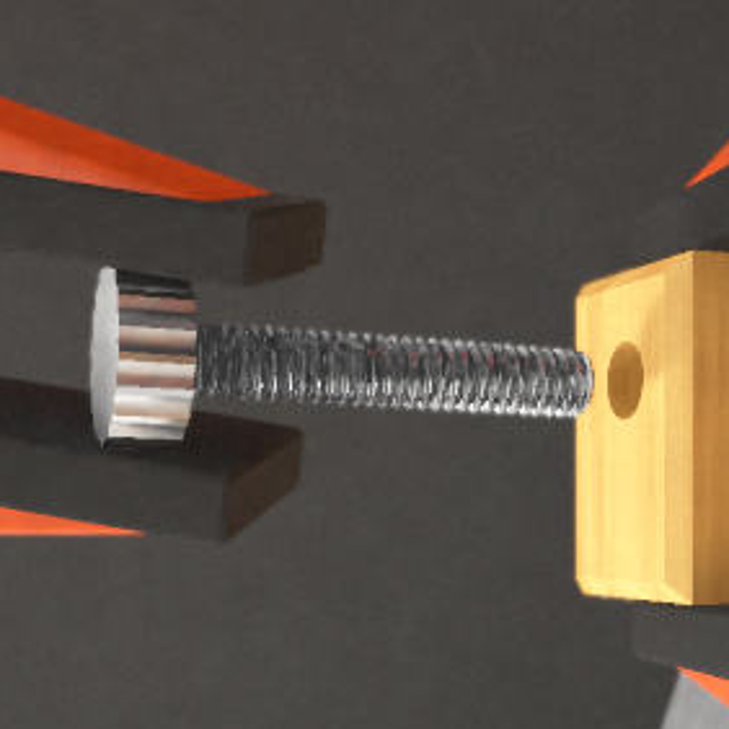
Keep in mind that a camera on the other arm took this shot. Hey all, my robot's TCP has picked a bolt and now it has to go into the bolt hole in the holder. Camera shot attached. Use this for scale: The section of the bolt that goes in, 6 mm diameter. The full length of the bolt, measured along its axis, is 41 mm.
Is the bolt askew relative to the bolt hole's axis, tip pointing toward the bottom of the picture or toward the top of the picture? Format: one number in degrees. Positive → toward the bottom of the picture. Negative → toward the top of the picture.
1
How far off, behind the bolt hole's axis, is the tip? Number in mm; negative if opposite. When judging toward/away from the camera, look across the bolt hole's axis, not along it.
-1.8
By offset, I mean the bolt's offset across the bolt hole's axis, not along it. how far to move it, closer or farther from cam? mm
farther, 1.8 mm
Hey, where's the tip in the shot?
(580, 383)
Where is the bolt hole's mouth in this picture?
(624, 380)
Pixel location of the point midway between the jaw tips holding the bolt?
(279, 365)
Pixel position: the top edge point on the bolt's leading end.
(582, 350)
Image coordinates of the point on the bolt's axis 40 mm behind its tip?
(111, 353)
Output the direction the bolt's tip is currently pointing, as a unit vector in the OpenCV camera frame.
[0.91, 0.02, 0.41]
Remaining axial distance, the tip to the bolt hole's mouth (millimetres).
5.3 mm
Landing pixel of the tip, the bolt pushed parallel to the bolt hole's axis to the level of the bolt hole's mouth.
(633, 386)
